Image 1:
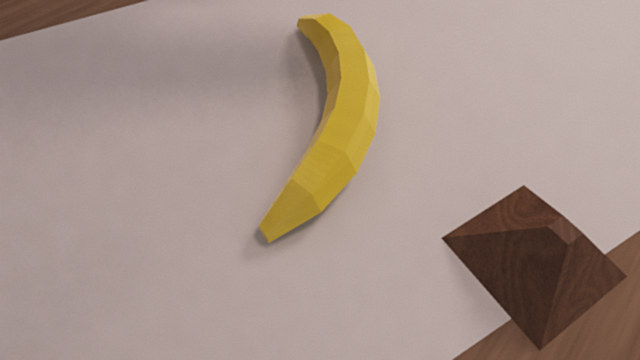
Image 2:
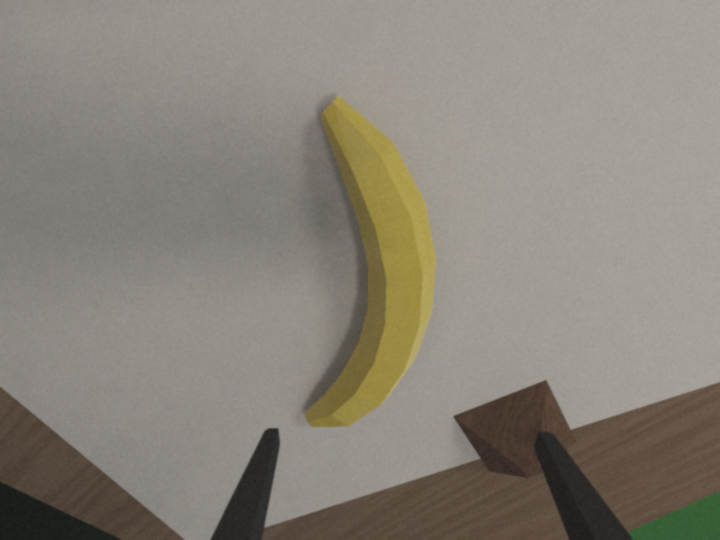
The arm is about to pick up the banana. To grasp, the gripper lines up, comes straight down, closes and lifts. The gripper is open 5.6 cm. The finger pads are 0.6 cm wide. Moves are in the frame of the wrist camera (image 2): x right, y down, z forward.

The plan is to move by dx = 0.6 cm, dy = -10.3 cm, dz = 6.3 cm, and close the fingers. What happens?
The fingers miss it, and close on air.
